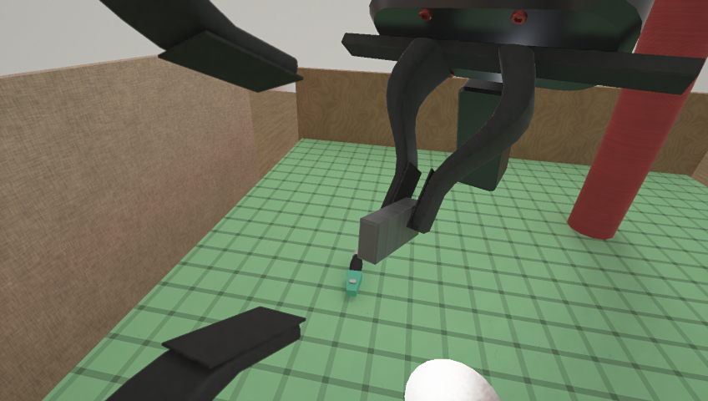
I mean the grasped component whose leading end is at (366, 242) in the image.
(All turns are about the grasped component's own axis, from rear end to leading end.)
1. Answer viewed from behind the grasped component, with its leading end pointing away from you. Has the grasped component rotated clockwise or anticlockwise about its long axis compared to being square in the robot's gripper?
Clockwise
